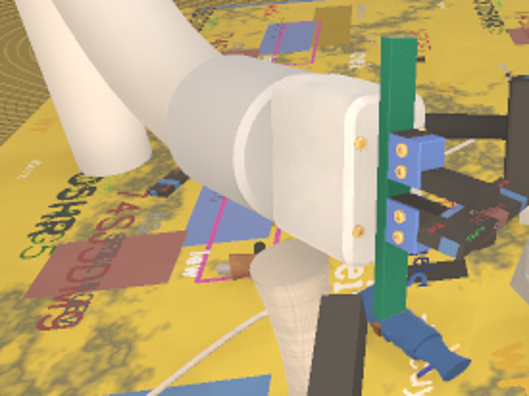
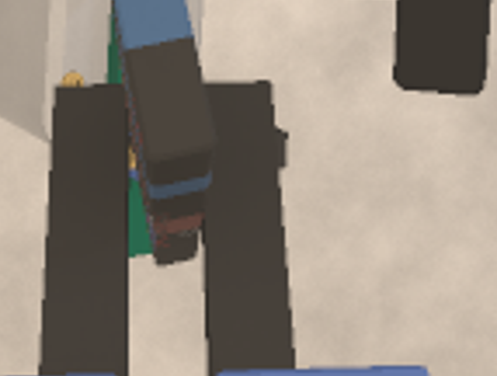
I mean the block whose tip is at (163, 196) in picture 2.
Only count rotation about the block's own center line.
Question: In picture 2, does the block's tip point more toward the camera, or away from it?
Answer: away
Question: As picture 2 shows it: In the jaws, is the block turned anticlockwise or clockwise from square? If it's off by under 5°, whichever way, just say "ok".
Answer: anticlockwise
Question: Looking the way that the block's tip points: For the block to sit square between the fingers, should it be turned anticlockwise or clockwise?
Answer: clockwise
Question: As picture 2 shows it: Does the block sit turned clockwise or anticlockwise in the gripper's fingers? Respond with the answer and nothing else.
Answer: anticlockwise
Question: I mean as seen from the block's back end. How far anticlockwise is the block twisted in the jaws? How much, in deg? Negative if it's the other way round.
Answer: 10.9
